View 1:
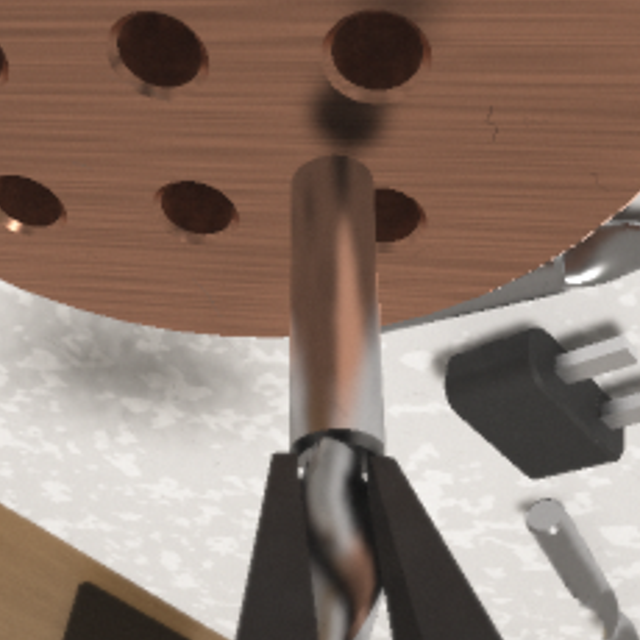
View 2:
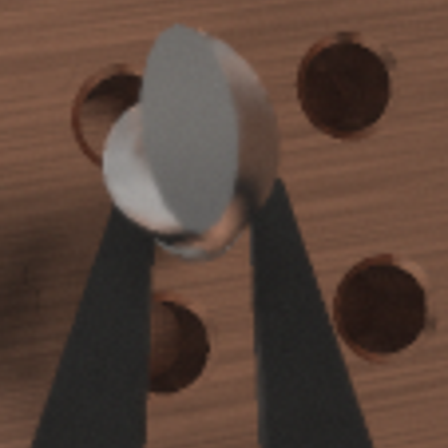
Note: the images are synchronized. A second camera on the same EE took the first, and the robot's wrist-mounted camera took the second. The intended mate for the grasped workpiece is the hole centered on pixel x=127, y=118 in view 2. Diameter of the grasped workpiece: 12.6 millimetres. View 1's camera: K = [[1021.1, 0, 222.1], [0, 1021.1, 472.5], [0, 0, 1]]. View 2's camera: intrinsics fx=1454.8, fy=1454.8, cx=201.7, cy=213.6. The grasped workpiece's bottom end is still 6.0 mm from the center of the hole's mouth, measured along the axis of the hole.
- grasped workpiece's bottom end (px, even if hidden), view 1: (331, 179)
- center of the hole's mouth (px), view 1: (379, 221)
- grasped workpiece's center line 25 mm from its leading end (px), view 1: (334, 310)
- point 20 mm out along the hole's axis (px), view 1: (364, 315)
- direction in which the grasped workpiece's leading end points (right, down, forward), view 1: [0.04, -0.88, 0.47]
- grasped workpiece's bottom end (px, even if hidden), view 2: (196, 216)
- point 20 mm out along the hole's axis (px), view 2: (145, 102)
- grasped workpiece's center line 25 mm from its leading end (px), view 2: (195, 206)
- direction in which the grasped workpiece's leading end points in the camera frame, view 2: [0.00, 0.05, 1.00]
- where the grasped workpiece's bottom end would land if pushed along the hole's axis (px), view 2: (189, 218)
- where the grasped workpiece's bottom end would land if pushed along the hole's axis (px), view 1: (337, 151)
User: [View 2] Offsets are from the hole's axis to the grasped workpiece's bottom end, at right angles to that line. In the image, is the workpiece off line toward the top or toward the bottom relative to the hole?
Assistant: Toward the bottom
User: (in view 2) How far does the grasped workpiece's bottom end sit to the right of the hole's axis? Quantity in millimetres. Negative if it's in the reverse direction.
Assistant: 9
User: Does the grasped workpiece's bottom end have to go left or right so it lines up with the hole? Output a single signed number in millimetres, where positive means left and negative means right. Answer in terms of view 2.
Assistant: 9
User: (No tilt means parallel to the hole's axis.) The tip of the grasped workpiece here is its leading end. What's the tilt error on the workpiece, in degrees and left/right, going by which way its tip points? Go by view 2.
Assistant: 9° right
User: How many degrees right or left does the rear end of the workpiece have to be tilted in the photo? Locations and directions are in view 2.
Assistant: 9° right.
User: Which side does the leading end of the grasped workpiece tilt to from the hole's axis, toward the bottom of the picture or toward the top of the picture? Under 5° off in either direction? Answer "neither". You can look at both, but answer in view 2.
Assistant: neither
